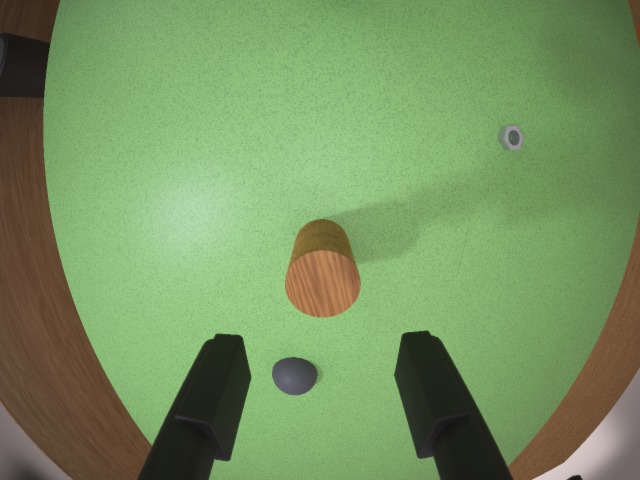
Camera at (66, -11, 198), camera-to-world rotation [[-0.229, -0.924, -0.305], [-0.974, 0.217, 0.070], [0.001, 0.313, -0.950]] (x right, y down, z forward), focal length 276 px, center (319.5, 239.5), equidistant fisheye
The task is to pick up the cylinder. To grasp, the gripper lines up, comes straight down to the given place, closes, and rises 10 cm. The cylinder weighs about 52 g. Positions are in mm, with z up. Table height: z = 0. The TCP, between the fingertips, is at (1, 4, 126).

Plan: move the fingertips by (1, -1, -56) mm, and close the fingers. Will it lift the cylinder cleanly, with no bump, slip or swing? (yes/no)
no
